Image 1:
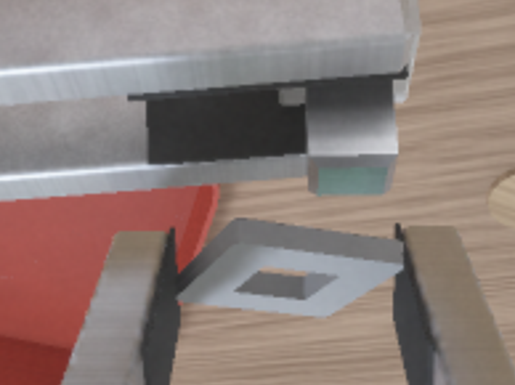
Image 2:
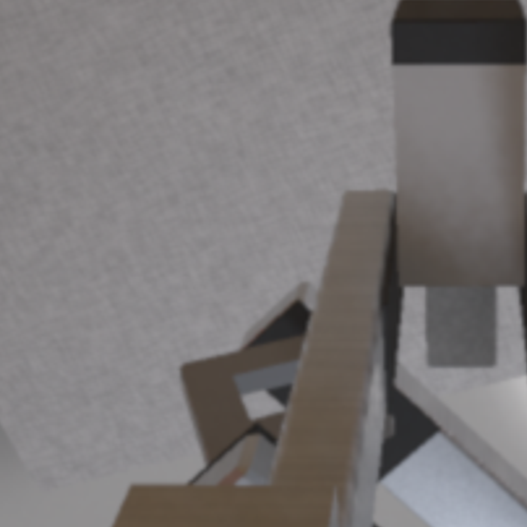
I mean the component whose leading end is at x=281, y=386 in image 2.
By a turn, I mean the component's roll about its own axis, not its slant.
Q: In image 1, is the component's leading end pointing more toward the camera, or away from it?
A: Away

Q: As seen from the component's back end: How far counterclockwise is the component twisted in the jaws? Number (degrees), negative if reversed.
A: -25

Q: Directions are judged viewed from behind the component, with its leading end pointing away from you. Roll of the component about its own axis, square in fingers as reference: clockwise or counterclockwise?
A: Clockwise
